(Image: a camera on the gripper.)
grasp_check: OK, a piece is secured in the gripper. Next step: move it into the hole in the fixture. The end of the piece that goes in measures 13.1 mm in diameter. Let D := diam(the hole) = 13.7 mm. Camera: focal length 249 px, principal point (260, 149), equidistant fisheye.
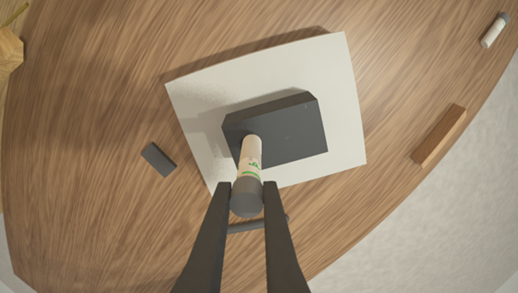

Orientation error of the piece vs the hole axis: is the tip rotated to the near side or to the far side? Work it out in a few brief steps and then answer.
Tip at (252, 142)
50 mm back along its center line: (248, 182)
If it were straight, that would be at (250, 179)
The difference has a component of 3.1 px to the far side
At about 1.63 px/mm, that's 3.1 / 1.63 = 1.9 mm
Its tail end leans asin(1.9 / 50) = 2° that way, so its tip points to the near side
So: Near side

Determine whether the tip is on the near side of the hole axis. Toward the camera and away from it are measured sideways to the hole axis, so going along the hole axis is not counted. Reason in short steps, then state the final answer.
Tip at (252, 142), hole at (248, 145)
Gap along the axis ≈ 7.6 mm
Pushed straight in, it lands at (252, 138)
Its miss has a component of 7.7 px to the near side
Scale that way ≈ 1.26 px/mm
Offset = 7.7 / 1.26 = 6.1 mm
So: Yes

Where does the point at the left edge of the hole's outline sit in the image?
(238, 145)

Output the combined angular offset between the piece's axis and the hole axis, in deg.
3°
